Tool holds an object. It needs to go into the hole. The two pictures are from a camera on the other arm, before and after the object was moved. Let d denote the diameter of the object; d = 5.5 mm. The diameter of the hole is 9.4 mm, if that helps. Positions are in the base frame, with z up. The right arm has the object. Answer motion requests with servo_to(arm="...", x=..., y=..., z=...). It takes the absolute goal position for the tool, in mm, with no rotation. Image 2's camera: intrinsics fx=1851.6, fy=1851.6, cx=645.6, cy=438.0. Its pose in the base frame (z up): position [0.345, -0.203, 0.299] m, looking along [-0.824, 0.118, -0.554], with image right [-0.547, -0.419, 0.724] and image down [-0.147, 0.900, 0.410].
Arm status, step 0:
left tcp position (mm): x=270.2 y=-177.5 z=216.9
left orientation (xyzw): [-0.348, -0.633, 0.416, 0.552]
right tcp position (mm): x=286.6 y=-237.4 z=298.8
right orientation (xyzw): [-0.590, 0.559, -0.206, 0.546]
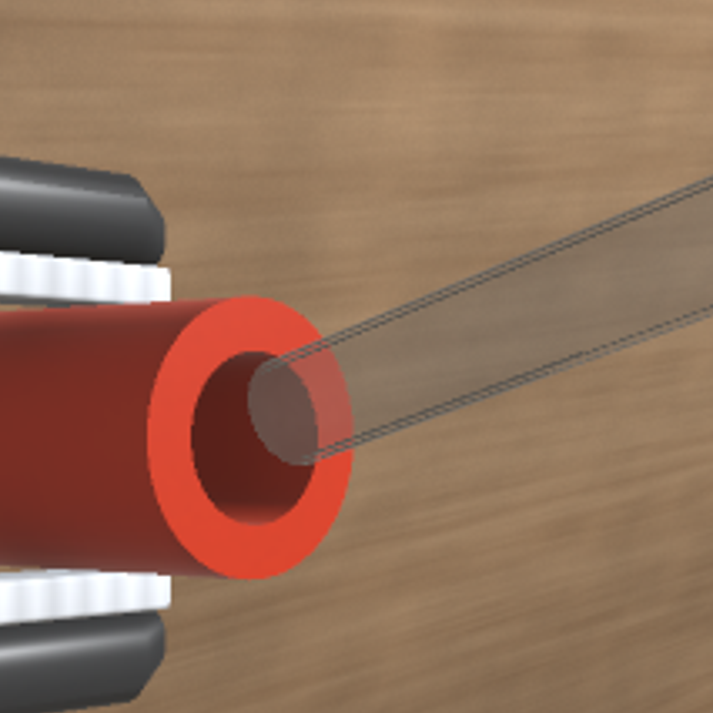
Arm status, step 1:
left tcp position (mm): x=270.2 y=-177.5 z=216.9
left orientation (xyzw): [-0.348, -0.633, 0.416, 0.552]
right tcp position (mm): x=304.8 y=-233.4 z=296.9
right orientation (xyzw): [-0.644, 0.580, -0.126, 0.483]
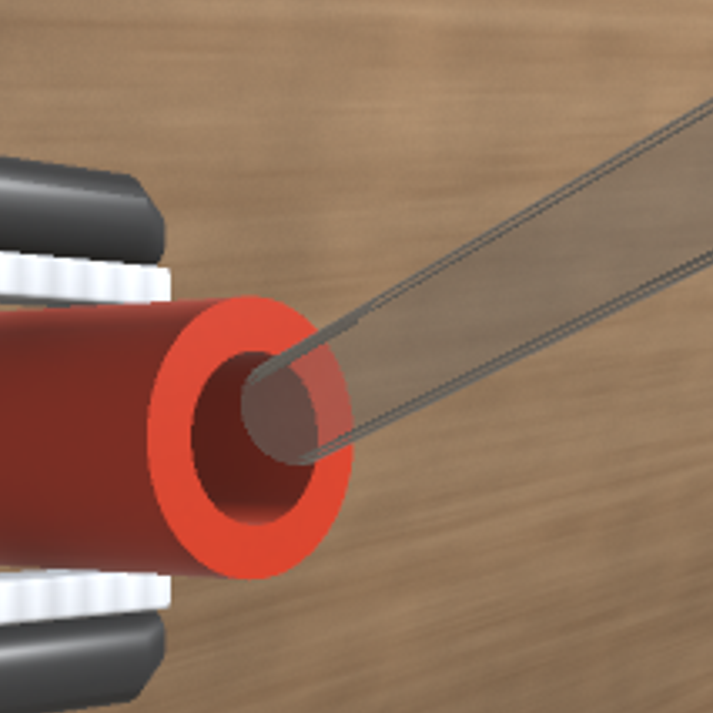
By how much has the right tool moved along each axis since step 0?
x=18.2 y=4.0 z=-1.9
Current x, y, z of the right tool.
x=304.8 y=-233.4 z=296.9
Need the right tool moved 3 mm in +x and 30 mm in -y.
servo_to(arm="right", x=307.8, y=-263.4, z=296.9)
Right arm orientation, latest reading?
[-0.644, 0.580, -0.126, 0.483]
